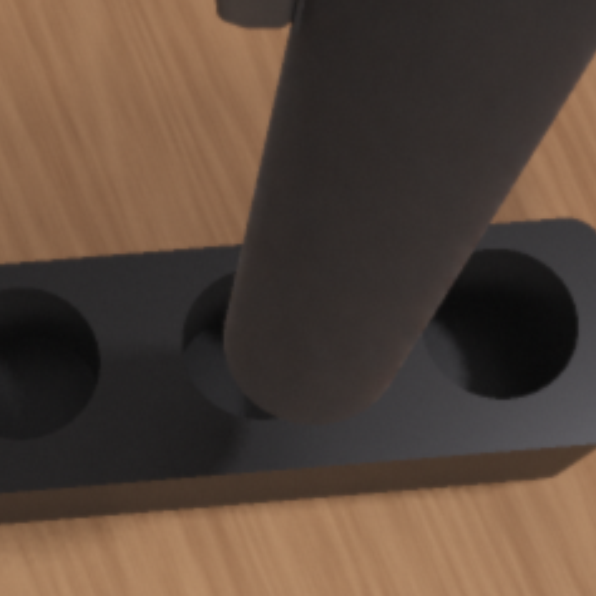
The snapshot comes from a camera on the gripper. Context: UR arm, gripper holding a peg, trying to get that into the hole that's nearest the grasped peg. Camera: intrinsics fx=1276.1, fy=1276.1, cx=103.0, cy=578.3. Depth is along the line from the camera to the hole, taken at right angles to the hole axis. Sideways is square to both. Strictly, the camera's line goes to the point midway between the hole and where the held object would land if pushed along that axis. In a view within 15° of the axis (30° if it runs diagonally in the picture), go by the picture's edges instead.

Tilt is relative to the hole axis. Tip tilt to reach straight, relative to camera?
1.8° away from the camera.
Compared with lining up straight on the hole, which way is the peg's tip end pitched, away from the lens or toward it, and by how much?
Toward the lens, 1.8°
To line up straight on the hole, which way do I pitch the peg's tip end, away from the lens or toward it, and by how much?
Away from the lens, 1.8°
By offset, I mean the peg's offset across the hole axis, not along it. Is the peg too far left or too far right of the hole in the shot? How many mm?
Right, 8.8 mm
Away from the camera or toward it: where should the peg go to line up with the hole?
Away from it
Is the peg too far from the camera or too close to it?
Too close to the camera, by 10.9 mm.
